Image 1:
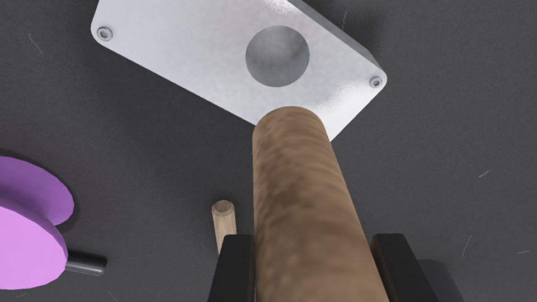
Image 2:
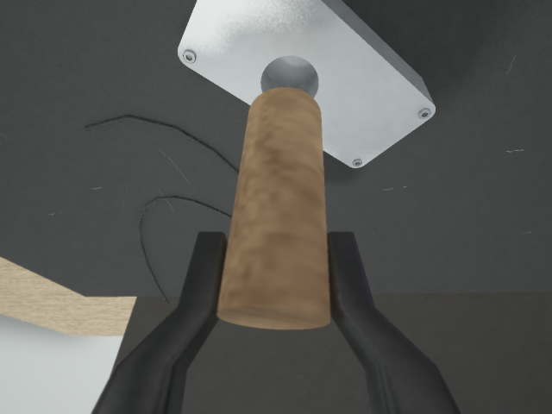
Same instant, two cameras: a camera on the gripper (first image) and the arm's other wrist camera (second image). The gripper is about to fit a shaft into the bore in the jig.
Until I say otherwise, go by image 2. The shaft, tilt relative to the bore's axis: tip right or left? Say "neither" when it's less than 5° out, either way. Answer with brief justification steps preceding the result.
Tip at (284, 119)
50 mm back along its center line: (277, 249)
If it were straight, that would be at (278, 243)
The difference has a component of 0.5 px left
At about 3.91 px/mm, that's 0.5 / 3.91 = 0.1 mm
Its back end leans asin(0.1 / 50) = 0° that way
=> neither
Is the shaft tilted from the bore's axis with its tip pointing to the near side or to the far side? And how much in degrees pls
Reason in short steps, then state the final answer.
Tip at (284, 119)
50 mm back along its center line: (277, 249)
If it were straight, that would be at (278, 243)
The difference has a component of 6.2 px to the far side
At about 1.85 px/mm, that's 6.2 / 1.85 = 3.4 mm
Its back end leans asin(3.4 / 50) = 4° that way, so its tip points to the near side
=> 4° to the near side
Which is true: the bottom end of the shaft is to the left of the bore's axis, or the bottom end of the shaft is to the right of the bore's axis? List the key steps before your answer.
Tip at (284, 119), bore at (289, 85)
Gap along the axis ≈ 41.3 mm
Pushed straight in, it lands at (287, 60)
Its miss has a component of 2.8 px left
Scale that way ≈ 2.19 px/mm
Offset = 2.8 / 2.19 = 1.3 mm
=> Left
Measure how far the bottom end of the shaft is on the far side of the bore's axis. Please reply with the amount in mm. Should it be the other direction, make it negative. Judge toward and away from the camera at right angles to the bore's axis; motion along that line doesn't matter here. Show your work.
Image 2: tip at (284, 119), bore at (289, 85)
Image 1: tip at (289, 138), bore at (277, 58)
Let g be the gap along the axis, d the offset away from image 2's camera, and s the offset to the right in image 2
s ≈ -1.3 mm
In image 2 it looks 11.1 mm out along the axis: 0.51 g + 0.86 d + 0.01 s = 11.1
In image 1 it looks 27.4 mm out along the axis: 0.4 g - 0.9 d - 0.16 s = 27.4
Solving: g = 41.6 mm, d = -11.7 mm
=> -11.7
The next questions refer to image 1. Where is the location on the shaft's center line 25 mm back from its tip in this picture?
(298, 186)
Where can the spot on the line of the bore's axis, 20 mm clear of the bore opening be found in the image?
(281, 80)
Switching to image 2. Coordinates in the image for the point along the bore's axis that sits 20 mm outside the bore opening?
(288, 110)
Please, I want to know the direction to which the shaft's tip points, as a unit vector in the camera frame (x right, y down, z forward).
[0.06, -0.85, 0.53]
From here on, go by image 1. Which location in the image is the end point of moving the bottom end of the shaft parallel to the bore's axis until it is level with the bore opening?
(280, 83)
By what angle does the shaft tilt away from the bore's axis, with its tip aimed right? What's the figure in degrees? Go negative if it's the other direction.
-1
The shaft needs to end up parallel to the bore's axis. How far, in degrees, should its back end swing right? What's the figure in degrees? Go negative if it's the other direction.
-1
